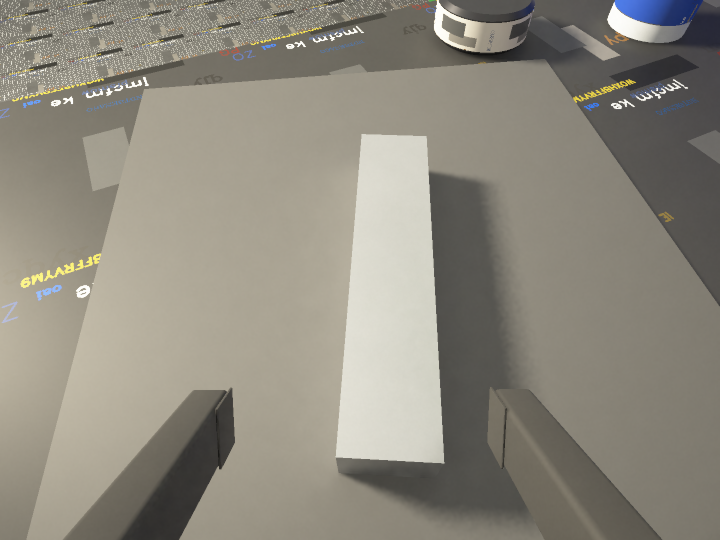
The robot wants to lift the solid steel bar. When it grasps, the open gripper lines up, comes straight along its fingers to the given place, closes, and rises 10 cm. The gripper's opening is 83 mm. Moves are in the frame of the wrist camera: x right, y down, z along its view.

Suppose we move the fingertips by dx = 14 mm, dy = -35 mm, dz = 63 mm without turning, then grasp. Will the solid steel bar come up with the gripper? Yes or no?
No

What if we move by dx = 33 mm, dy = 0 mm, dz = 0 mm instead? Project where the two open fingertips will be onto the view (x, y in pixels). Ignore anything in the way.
(334, 415) and (589, 414)

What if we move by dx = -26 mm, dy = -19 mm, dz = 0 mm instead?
(153, 358) and (408, 357)

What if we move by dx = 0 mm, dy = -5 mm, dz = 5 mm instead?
(238, 394) and (484, 394)

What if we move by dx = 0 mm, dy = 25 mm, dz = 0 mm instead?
(233, 491) and (488, 490)

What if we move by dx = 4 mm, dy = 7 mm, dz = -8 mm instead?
(238, 447) and (508, 446)

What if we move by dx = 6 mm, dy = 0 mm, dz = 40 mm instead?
(275, 383) and (476, 383)

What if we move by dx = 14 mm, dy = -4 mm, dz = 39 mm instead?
(293, 375) and (494, 374)
